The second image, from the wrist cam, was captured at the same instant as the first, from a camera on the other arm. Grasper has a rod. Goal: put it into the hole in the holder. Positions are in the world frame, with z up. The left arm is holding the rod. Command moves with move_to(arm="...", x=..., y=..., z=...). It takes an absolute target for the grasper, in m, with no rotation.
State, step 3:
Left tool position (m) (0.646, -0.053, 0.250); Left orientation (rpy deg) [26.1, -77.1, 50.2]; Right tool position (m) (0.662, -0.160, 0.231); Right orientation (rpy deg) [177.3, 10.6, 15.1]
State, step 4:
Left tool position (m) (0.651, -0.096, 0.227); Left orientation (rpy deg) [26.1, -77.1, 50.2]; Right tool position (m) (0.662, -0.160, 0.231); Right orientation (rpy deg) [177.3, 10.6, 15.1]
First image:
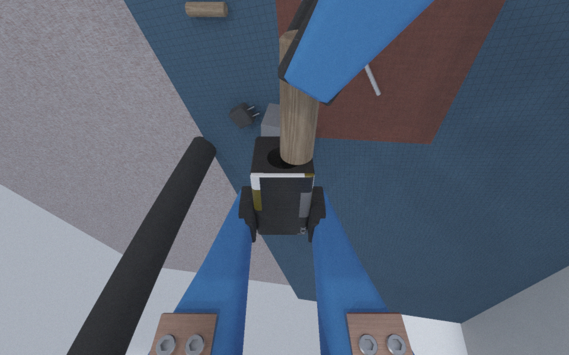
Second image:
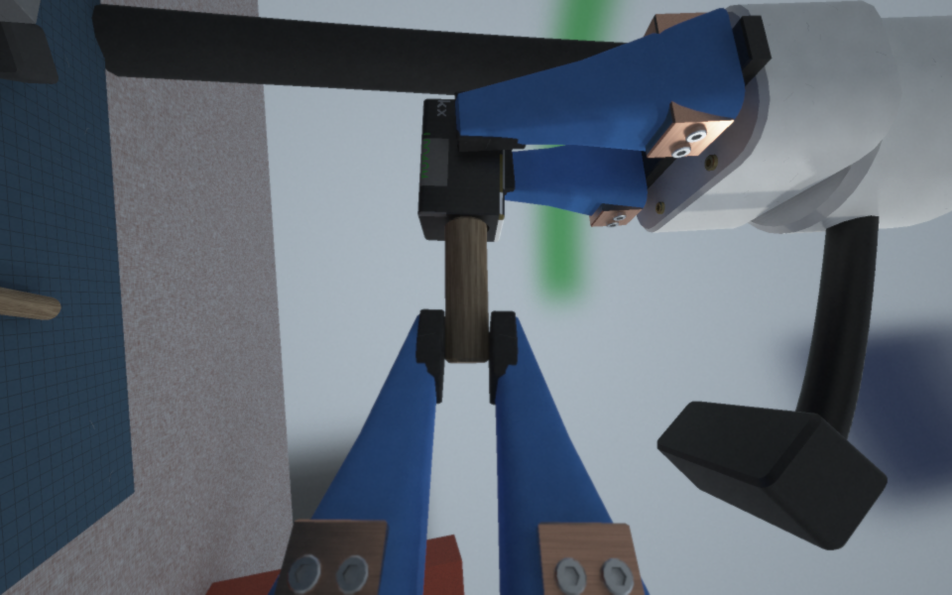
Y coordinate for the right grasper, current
-0.160 m
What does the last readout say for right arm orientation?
[177.3, 10.6, 15.1]
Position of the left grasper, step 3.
(0.646, -0.053, 0.250)
